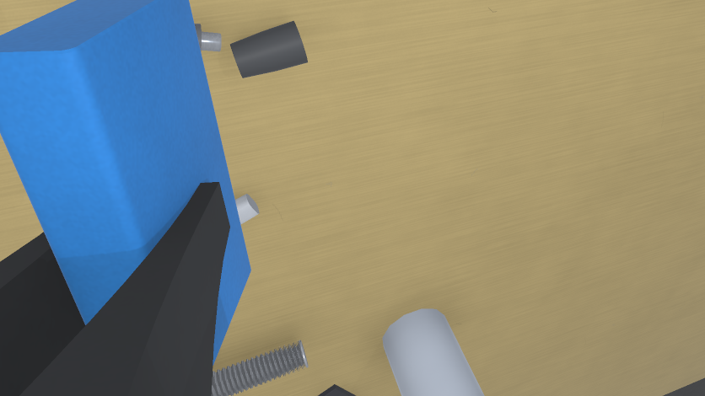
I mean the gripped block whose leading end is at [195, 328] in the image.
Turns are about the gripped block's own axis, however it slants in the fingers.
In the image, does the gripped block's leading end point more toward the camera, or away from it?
away
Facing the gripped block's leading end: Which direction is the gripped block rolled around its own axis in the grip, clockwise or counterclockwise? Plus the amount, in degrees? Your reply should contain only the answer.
counterclockwise, 5 degrees
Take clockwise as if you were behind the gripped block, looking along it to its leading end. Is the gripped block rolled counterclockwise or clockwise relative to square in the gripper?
clockwise
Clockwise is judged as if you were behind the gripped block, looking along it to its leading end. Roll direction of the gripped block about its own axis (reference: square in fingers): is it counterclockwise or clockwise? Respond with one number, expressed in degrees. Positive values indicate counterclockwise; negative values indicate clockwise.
-5
